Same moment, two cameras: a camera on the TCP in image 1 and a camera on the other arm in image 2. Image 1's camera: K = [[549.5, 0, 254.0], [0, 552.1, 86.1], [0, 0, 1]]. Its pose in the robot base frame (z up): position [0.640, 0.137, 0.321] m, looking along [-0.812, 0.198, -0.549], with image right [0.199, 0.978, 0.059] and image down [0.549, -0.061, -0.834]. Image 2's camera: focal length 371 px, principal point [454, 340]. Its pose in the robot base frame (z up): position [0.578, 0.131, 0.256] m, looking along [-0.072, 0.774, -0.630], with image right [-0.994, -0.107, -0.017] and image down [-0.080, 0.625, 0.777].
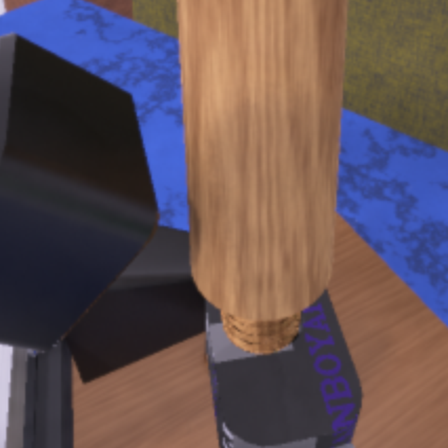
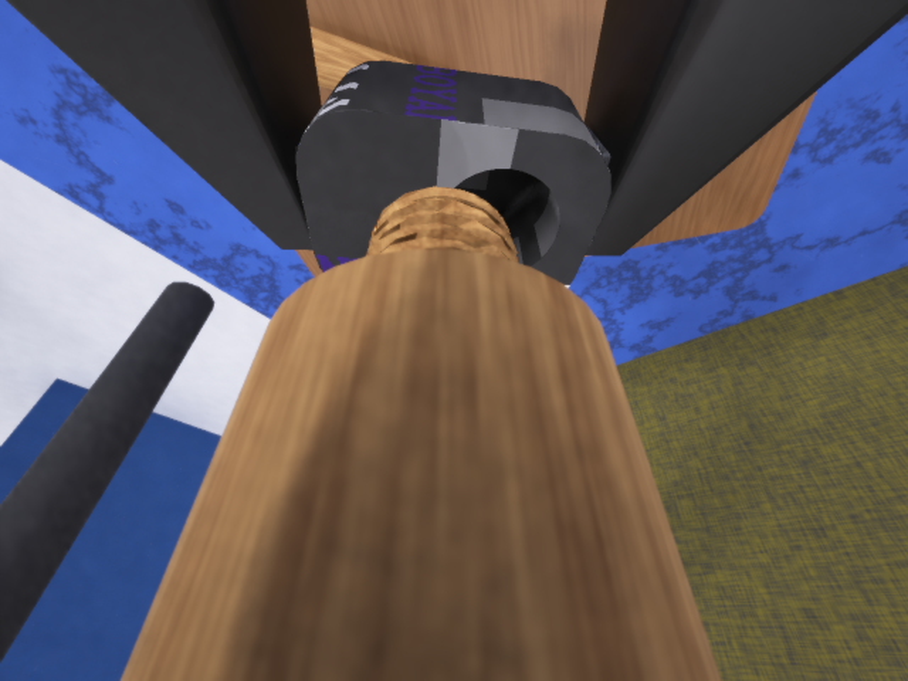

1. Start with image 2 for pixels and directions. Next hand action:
Tilt the held handle's tail end 2° away from the viewer, pivoting on its tip. Move the held handle 6.9 mm to the right and 4.4 mm away from the viewer. Then push it straight in.
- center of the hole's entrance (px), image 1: [265, 315]
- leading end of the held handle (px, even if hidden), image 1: [261, 318]
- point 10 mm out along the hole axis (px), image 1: [268, 286]
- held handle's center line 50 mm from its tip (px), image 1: [262, 114]
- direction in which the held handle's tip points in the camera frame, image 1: [0.00, 0.84, 0.55]
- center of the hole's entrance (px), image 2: [497, 229]
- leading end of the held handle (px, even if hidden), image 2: [442, 253]
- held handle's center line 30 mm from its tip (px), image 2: [433, 560]
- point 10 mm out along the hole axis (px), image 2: [502, 276]
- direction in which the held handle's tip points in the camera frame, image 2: [0.00, -0.74, 0.68]
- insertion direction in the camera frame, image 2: [0.01, -0.76, 0.65]
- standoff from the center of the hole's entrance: 10.7 mm
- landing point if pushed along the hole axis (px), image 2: [444, 202]
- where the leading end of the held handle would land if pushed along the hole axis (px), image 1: [259, 349]
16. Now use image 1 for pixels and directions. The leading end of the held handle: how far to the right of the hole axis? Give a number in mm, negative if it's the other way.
-0.9
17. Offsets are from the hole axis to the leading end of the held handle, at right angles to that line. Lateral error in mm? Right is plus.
-0.9 mm
